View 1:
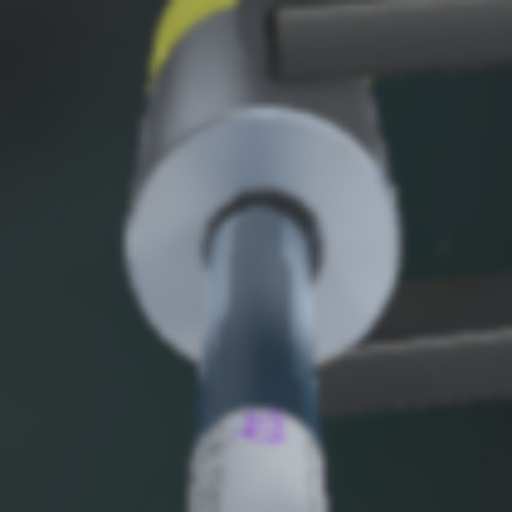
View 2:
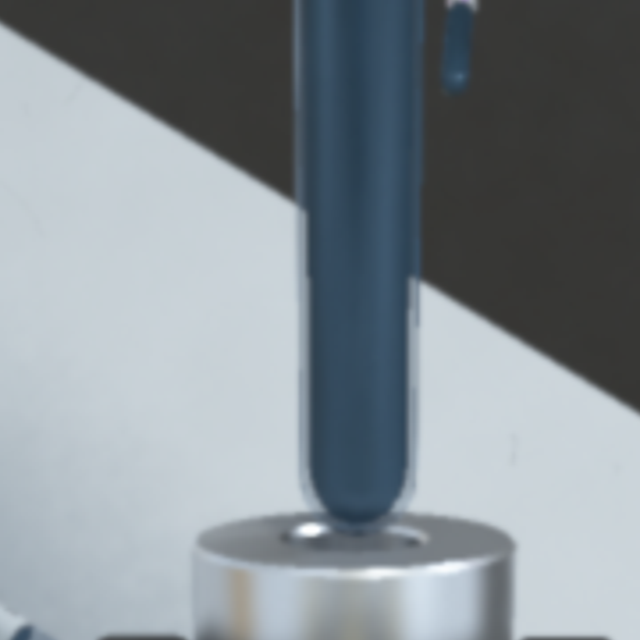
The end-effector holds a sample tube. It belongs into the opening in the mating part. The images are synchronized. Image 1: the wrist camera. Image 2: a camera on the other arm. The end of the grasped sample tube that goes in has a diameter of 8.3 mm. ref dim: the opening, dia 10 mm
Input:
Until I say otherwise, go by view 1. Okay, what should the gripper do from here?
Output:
It's lined up and straight, so slide it straight in.
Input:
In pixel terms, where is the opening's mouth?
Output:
(263, 248)
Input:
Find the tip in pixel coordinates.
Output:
(259, 245)
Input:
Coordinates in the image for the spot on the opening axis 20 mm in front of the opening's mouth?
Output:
(265, 327)
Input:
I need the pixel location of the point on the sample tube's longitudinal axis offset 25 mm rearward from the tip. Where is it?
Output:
(258, 347)
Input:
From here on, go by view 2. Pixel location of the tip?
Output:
(357, 534)
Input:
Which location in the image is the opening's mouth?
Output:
(353, 537)
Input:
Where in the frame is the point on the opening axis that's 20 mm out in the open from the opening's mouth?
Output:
(354, 245)
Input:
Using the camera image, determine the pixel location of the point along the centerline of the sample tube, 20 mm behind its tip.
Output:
(358, 243)
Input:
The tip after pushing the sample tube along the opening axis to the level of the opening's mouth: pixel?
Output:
(357, 536)
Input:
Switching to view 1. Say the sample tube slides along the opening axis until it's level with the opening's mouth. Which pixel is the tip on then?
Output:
(259, 244)
